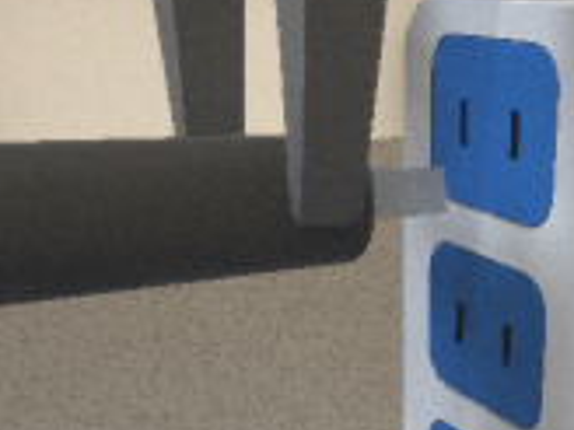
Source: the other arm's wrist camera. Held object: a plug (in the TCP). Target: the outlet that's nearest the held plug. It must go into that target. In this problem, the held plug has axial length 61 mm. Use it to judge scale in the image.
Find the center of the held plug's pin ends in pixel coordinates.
[417, 189]

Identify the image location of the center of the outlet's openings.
[488, 128]

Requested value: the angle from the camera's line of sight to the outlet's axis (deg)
55 deg

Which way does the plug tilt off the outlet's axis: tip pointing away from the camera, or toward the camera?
Away

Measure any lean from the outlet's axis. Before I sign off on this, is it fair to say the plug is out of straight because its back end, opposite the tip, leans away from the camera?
No

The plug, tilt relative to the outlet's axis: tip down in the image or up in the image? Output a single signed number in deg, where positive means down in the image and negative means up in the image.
1

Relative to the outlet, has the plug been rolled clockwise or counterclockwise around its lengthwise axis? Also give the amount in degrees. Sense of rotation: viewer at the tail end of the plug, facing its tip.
Counterclockwise, 9 deg

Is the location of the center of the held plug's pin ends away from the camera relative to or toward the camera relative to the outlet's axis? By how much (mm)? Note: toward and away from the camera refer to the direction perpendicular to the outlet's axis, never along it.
Away, 3.9 mm
